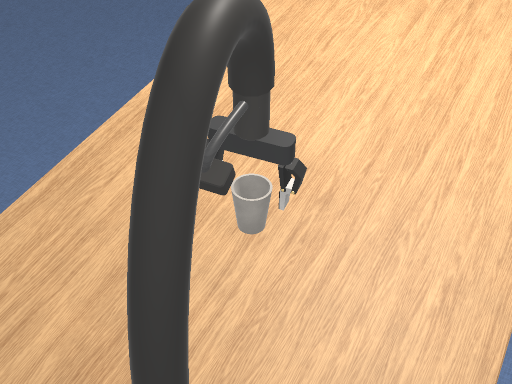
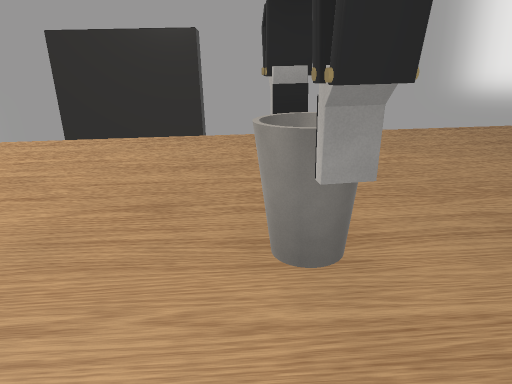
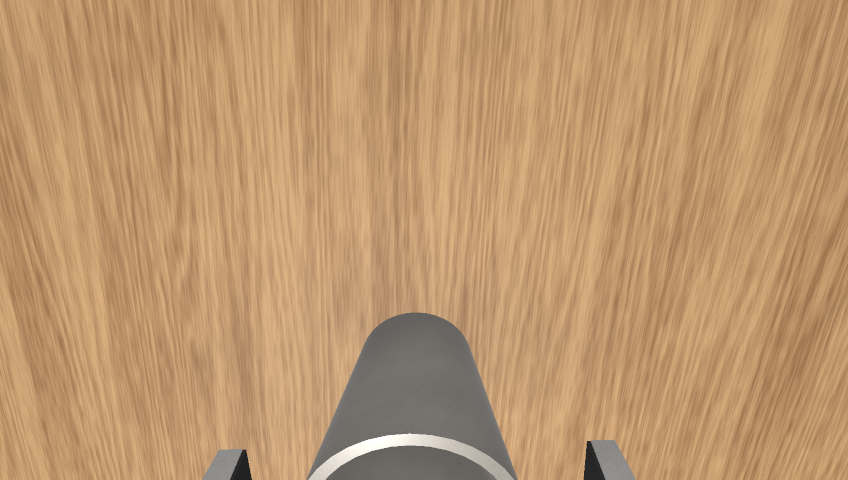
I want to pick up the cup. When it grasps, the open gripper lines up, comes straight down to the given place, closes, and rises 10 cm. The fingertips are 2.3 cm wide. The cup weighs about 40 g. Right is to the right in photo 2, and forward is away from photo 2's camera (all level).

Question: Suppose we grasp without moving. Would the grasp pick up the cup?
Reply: Yes
